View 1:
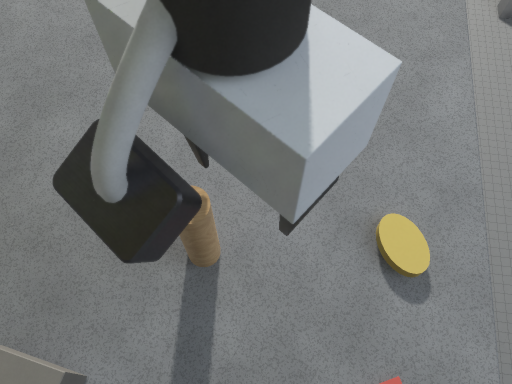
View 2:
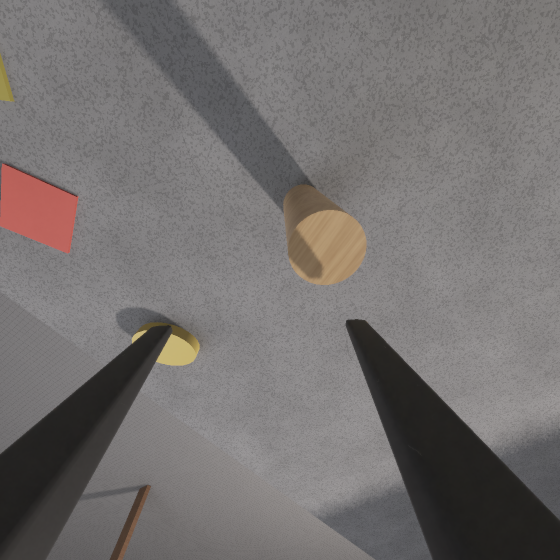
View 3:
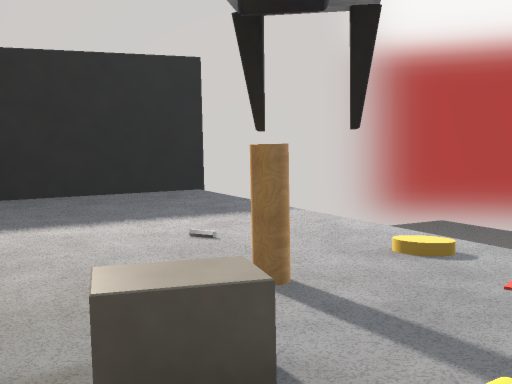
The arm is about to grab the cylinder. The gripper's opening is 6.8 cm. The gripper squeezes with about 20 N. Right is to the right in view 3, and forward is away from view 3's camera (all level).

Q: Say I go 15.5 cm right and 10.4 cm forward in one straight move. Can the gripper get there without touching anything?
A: Yes.
